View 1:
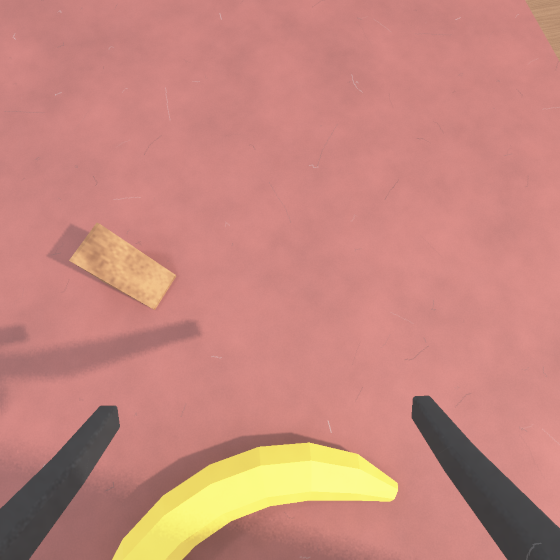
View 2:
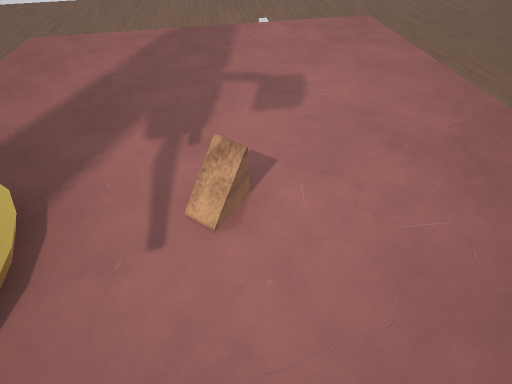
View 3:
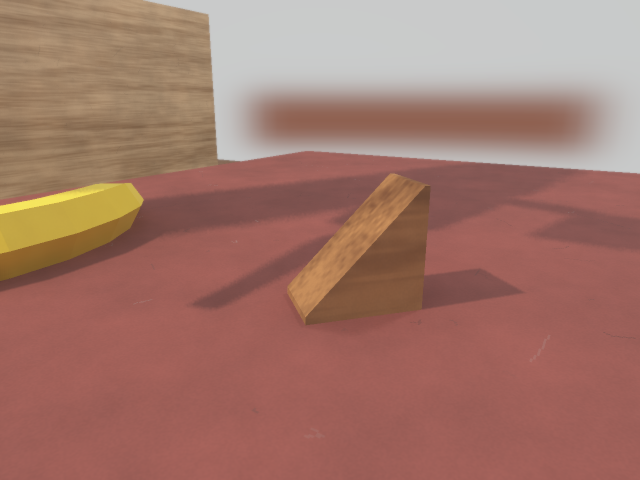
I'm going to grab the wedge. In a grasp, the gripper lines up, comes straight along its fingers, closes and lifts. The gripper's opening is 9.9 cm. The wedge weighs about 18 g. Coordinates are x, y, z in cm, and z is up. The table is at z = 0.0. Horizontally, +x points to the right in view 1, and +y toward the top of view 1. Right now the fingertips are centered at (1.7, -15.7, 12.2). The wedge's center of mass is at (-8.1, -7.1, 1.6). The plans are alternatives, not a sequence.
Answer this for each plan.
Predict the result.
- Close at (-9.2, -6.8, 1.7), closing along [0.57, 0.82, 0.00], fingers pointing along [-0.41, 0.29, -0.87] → It's held firmly, and lifts cleanly.
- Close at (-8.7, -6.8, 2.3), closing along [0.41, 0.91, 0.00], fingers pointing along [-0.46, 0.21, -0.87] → It's held firmly, and lifts cleanly.
